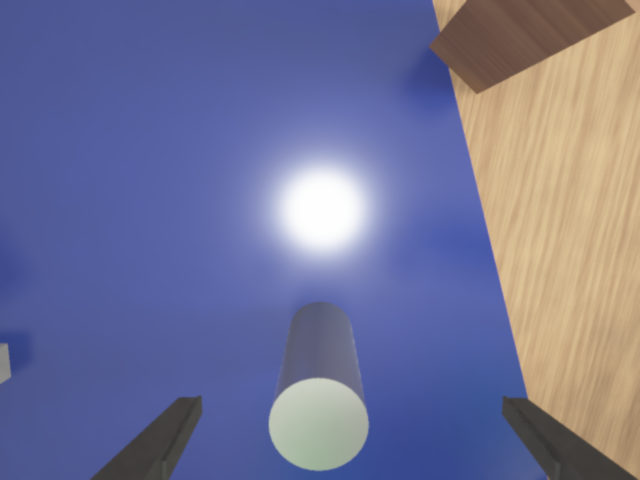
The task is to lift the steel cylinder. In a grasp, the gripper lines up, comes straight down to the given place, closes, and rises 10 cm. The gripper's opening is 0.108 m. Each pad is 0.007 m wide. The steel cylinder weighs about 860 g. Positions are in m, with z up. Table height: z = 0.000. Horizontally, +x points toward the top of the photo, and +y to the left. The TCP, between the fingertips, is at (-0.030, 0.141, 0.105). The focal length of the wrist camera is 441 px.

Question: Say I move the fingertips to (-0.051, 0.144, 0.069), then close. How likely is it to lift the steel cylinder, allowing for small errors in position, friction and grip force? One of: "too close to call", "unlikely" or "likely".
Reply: too close to call

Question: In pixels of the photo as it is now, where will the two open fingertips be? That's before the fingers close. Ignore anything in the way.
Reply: (219, 406) and (459, 407)

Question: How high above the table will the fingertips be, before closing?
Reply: 0.069 m

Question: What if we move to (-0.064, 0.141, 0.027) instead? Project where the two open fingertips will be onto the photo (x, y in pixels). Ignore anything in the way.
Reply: (243, 388) and (441, 388)

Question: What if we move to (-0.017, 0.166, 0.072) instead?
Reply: (163, 337) and (414, 337)

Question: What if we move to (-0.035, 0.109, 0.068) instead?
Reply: (296, 373) and (540, 373)

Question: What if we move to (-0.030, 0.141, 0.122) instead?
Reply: (188, 430) and (522, 431)

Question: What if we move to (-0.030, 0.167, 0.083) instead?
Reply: (154, 375) and (416, 376)

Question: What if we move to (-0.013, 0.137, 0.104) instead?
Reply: (210, 360) and (512, 360)

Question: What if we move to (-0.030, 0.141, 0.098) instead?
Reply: (207, 393) and (493, 394)
